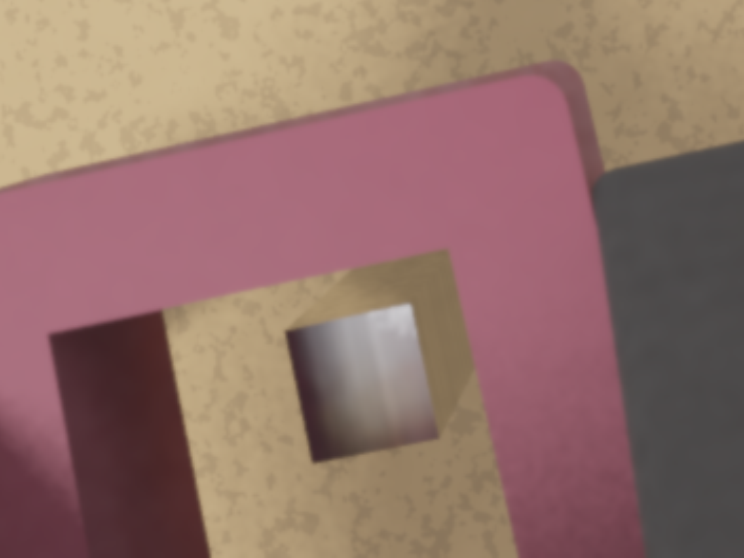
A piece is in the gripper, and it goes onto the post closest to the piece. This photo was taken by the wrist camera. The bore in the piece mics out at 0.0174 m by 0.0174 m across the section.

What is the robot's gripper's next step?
It's lined up and straight, so slide it straight on.
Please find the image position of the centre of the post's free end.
x=360, y=384
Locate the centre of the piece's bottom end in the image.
x=357, y=414
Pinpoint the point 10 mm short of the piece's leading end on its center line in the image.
x=319, y=466
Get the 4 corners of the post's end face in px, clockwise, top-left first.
x=284, y=330, x=409, y=304, x=439, y=438, x=311, y=464
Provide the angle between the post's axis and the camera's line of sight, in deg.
15°
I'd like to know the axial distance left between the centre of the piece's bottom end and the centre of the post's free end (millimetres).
10.3 mm
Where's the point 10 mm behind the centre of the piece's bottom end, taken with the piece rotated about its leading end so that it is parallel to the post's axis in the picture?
x=319, y=466
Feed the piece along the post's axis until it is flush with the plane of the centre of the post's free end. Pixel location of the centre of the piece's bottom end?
x=388, y=371
